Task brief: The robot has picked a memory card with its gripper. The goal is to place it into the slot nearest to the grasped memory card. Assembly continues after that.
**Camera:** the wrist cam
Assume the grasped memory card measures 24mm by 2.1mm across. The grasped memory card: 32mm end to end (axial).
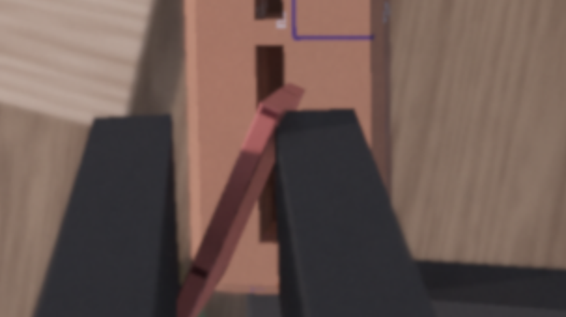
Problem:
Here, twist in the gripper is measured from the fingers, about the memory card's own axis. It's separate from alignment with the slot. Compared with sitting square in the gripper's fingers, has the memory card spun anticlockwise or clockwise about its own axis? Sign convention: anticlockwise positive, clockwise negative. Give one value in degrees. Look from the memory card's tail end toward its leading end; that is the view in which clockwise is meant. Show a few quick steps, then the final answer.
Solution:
Across its leading end, its midline runs from x=249, y=174 to x=265, y=181
Square in the fingers, that would run from x=248, y=177 to x=266, y=177
So it's rolled about 25° clockwise
So: -25
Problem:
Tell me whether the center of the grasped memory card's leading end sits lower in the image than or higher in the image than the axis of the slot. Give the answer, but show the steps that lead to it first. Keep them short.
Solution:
Leading end at x=257, y=177, slot at x=271, y=145
Gap along the axis ≈ 11.1 mm
Pushed straight in, it lands at x=270, y=161
Its miss has a component of 16.2 px toward the bottom of the picture
Scale that way ≈ 7.75 px/mm
Offset = 16.2 / 7.75 = 2.1 mm
So: Lower
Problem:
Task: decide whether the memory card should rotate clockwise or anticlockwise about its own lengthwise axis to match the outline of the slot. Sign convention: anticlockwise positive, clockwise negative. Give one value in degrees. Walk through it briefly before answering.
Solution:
Across its leading end, its midline runs from x=249, y=174 to x=265, y=181
Matched to the slot, that would run from x=248, y=177 to x=266, y=177
So it's rolled about 24° clockwise
So: +24
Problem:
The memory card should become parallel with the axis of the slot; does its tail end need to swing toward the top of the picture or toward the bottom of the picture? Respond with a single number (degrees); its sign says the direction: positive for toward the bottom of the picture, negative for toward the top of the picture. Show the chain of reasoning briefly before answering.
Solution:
Leading end at x=257, y=177
30 mm back along its center line: x=223, y=219
If it were straight, that would be at x=211, y=236
The difference has a component of 18.5 px toward the top of the picture
At about 10.13 px/mm, that's 18.5 / 10.13 = 1.8 mm
Its tail end leans asin(1.8 / 30) = 3° that way, so its leading end points toward the bottom of the picture
So: +3
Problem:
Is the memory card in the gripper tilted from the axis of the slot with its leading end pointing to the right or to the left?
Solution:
Left
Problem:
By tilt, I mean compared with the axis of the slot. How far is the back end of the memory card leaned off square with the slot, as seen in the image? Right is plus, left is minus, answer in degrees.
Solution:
2°
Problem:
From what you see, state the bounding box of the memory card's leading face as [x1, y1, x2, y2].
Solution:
[210, 82, 305, 271]
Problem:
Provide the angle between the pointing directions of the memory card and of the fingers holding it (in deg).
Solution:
14
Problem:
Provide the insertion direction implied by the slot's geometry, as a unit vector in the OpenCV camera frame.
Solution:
[0.24, -0.11, 0.96]
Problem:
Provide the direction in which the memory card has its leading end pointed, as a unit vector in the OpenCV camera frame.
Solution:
[0.20, -0.05, 0.98]
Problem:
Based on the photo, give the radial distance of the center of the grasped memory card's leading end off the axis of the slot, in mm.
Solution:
2.1
